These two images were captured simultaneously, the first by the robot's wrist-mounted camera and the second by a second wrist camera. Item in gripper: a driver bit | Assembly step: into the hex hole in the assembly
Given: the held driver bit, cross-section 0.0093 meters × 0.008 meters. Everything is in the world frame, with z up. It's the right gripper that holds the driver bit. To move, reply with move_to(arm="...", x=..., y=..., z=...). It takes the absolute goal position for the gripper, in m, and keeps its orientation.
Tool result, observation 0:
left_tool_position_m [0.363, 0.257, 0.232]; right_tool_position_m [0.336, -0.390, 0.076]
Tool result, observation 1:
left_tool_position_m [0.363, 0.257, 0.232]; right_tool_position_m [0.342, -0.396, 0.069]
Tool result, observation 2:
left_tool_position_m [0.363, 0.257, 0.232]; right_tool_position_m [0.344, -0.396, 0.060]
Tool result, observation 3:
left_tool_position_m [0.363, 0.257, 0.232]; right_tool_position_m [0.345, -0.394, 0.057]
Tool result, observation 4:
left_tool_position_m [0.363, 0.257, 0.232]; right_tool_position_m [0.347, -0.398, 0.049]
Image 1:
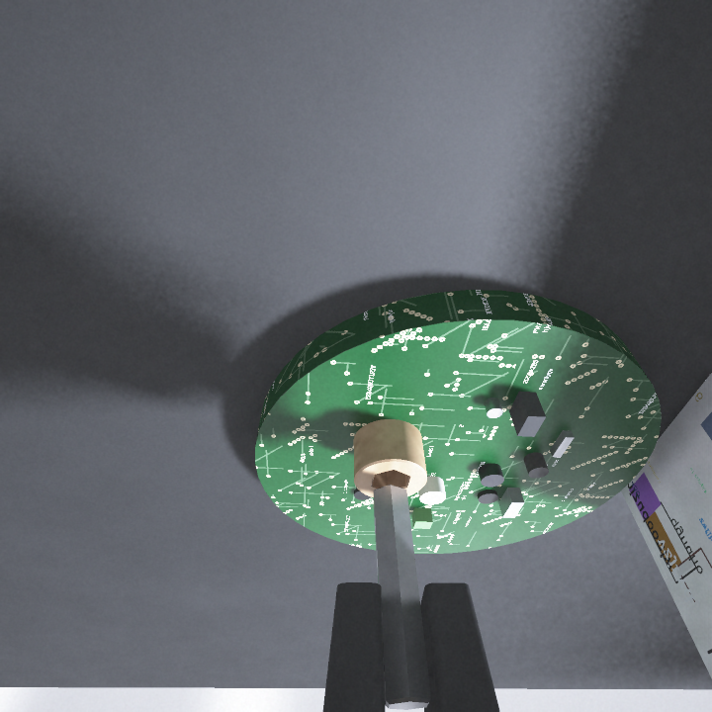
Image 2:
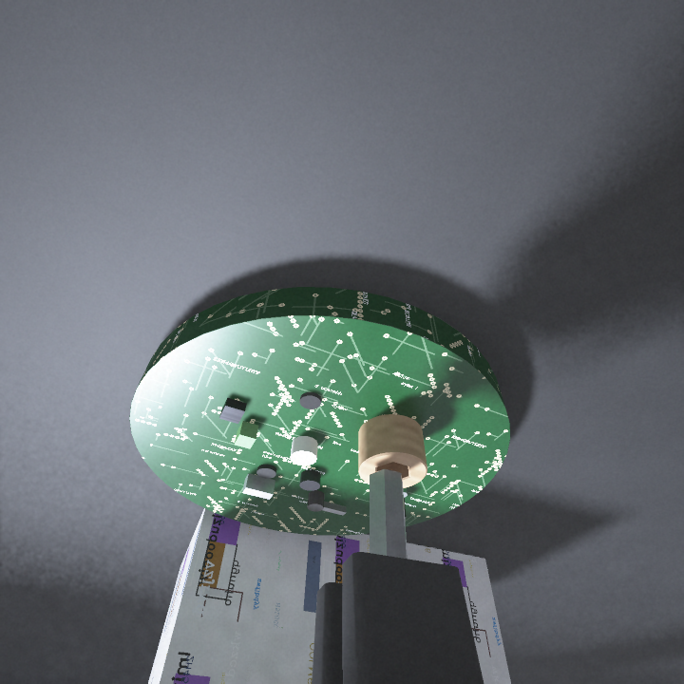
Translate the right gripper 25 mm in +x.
move_to(arm="right", x=0.372, y=-0.398, z=0.049)
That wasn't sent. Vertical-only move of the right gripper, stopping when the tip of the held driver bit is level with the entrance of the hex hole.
move_to(arm="right", x=0.347, y=-0.398, z=0.047)
